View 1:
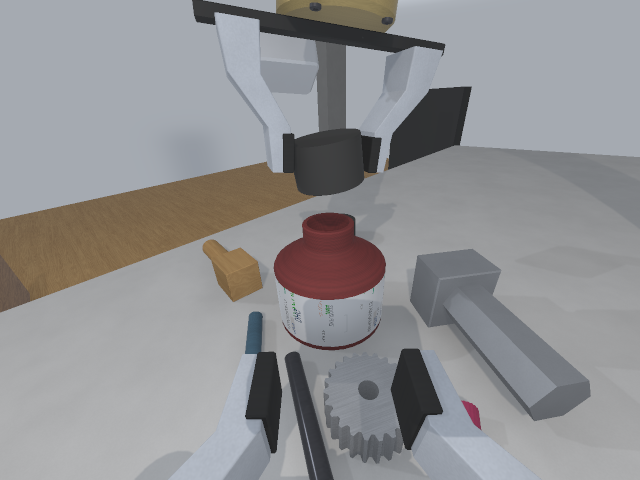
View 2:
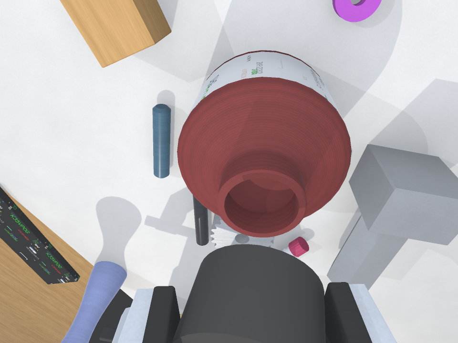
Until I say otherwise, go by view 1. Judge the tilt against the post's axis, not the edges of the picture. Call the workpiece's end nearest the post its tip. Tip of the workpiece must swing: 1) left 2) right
1
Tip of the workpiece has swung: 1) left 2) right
2
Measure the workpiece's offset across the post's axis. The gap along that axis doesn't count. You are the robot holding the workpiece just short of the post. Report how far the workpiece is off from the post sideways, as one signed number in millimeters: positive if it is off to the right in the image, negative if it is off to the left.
+2.5 mm
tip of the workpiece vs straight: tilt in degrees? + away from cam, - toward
+4°
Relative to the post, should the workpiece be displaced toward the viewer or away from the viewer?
Away from the viewer
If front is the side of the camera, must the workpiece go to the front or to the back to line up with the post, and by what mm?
To the back, 7.7 mm.
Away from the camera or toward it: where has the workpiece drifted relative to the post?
Toward it
